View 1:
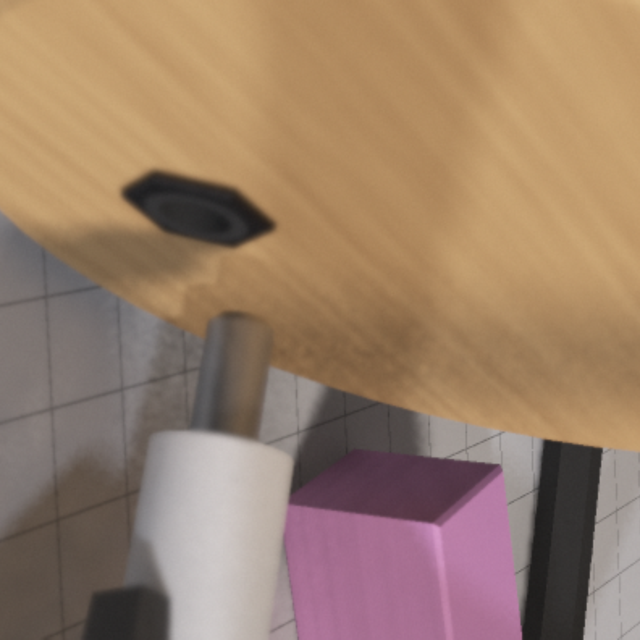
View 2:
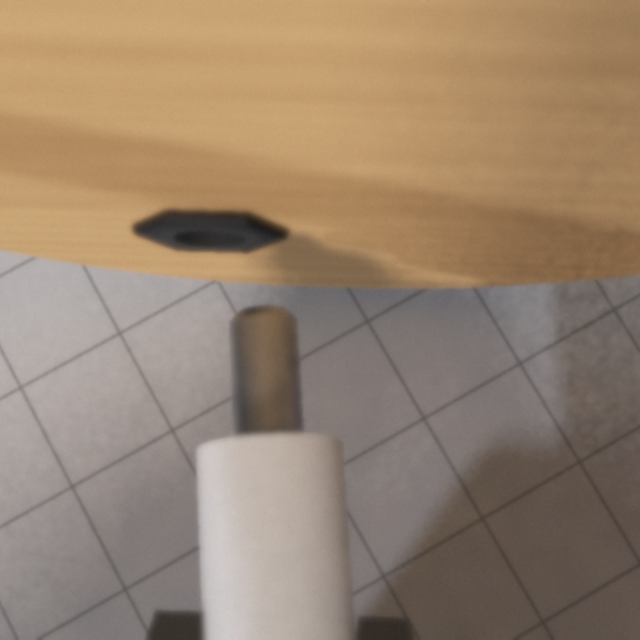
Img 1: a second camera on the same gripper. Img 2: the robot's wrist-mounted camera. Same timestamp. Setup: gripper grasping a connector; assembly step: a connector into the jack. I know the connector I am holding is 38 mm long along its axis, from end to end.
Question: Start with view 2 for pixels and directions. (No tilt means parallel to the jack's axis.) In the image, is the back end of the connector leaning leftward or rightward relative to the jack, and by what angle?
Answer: Rightward, 4.6°
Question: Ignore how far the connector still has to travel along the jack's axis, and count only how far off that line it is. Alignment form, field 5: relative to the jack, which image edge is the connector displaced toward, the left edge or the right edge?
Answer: Right edge
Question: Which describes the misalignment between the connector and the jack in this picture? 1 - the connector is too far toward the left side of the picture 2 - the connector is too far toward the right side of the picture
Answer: 2
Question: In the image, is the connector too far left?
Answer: No
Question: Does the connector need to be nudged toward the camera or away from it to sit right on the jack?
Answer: Away from it
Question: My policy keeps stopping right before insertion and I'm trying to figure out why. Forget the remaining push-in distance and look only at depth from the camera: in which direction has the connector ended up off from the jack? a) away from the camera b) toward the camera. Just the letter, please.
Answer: b
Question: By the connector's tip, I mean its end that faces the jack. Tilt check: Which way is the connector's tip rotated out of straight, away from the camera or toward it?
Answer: The tip is rotated 4.1° away from the camera.
